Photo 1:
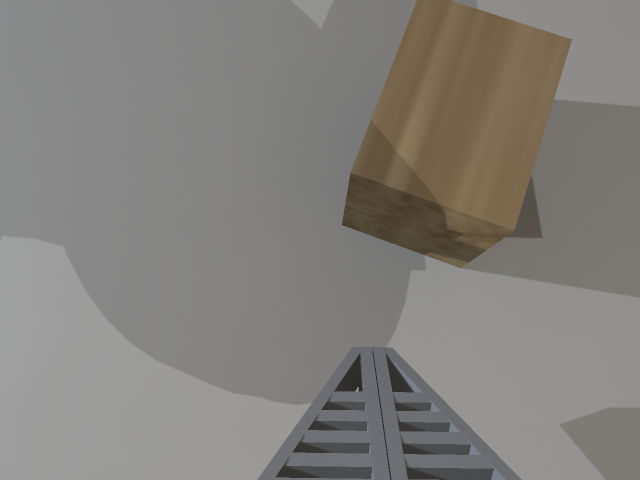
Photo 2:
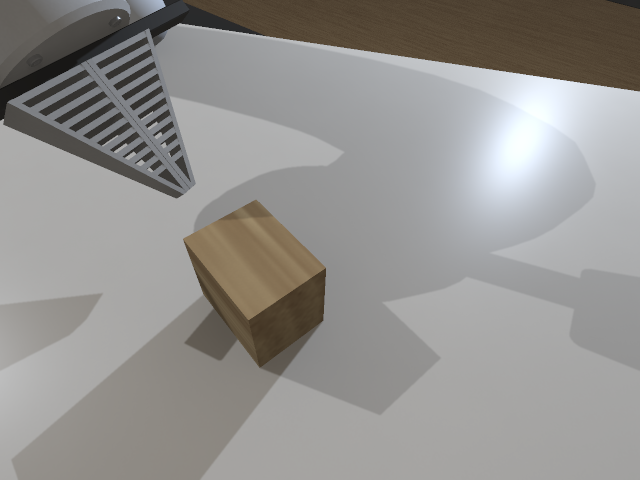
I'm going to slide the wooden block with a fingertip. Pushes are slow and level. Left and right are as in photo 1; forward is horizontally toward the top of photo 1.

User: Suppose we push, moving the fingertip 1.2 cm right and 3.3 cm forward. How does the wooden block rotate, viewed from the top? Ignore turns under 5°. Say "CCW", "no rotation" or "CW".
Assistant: no rotation
